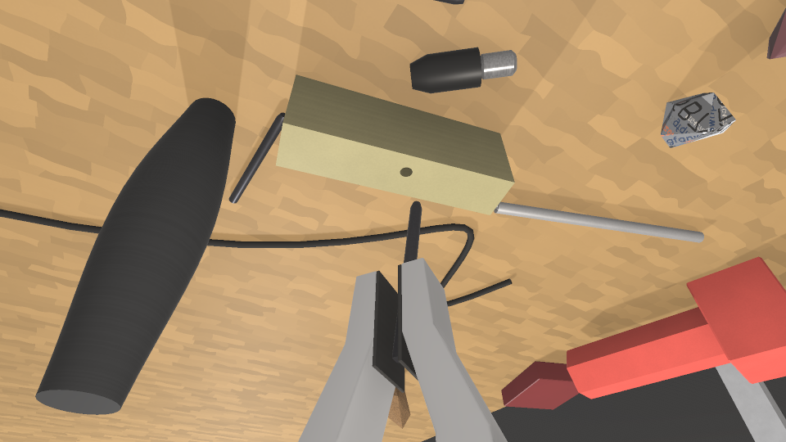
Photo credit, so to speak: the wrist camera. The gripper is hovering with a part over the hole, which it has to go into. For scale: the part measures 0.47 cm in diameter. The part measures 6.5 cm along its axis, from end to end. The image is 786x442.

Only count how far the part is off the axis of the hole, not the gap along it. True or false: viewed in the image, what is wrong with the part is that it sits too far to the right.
True
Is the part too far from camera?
Yes
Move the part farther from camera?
No
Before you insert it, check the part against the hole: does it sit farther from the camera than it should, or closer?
Farther
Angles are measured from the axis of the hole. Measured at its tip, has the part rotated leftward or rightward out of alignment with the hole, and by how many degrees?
Rightward, 7°
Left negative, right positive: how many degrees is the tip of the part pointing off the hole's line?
7°
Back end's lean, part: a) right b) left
b
